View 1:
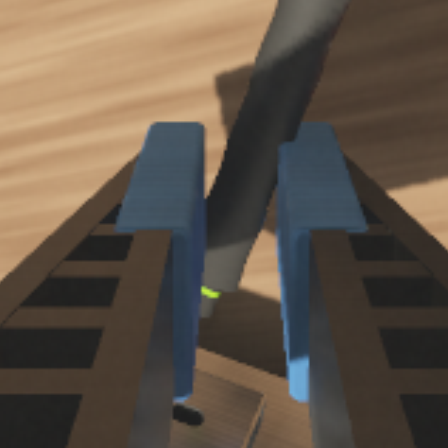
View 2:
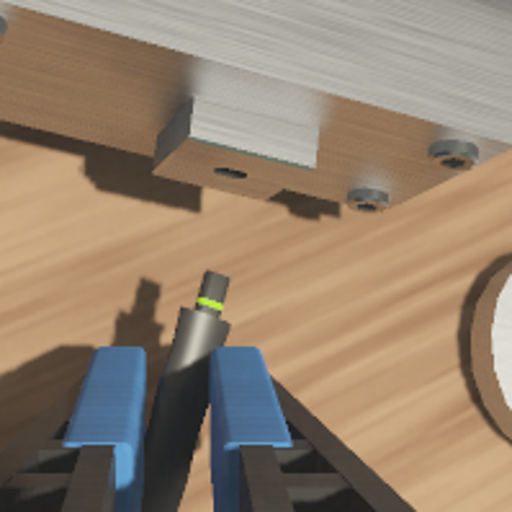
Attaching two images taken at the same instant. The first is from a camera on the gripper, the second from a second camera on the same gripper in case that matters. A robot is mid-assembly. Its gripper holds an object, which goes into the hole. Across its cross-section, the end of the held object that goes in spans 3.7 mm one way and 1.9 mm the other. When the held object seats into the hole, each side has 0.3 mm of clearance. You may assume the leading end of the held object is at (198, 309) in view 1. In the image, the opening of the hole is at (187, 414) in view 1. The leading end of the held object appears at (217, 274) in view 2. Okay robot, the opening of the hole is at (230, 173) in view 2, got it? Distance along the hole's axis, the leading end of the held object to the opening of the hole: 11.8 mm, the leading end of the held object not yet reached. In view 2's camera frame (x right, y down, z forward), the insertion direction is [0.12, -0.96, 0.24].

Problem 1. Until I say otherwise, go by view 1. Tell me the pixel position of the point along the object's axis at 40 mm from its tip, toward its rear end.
(295, 49)

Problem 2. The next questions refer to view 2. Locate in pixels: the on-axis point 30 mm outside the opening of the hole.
(202, 406)

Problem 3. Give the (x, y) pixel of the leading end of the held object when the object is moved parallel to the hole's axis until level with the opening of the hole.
(227, 190)

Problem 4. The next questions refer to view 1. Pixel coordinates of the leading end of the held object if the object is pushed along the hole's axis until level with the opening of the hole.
(189, 371)

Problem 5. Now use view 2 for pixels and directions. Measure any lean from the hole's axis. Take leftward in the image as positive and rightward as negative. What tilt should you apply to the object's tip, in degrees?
9°

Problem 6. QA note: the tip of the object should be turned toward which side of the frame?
Left

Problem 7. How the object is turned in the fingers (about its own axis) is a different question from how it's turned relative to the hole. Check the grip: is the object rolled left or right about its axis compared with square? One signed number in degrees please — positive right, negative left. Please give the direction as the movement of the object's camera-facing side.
21

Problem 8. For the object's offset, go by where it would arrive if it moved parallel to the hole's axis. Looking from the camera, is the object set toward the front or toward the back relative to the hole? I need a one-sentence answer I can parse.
It is set toward the back.

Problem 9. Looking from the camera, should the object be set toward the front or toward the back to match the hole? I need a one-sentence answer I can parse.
It should be set toward the front.

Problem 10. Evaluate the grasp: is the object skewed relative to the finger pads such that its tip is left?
no

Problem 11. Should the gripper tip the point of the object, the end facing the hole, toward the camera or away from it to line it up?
Away from it

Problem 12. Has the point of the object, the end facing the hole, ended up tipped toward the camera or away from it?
Toward the camera
